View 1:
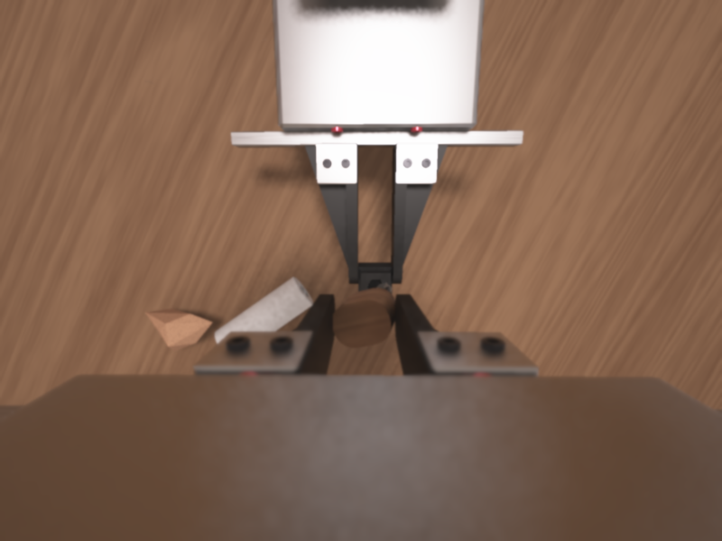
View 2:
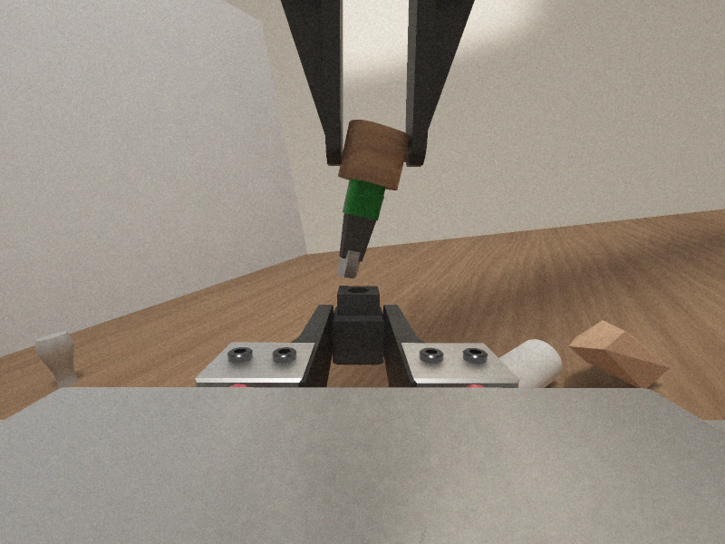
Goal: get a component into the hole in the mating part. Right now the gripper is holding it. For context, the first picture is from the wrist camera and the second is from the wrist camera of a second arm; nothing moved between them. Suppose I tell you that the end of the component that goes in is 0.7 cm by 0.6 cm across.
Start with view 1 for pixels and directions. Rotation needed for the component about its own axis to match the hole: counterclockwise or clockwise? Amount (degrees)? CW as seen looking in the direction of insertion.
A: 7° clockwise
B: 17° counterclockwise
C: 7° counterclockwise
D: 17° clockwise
D
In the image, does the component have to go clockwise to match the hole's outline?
Yes.
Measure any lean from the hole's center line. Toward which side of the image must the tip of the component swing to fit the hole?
Left
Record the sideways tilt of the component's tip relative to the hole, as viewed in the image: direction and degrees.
Right, 13°
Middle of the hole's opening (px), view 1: (375, 286)
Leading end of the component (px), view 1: (384, 289)
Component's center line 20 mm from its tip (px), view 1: (376, 301)
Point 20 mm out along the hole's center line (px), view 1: (377, 297)
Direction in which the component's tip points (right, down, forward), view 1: [0.23, -0.18, 0.96]
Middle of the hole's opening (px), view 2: (358, 290)
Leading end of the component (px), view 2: (346, 275)
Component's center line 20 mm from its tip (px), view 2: (359, 217)
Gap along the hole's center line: 4.8 mm
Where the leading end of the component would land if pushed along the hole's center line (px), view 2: (346, 289)
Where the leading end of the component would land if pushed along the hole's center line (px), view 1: (384, 287)
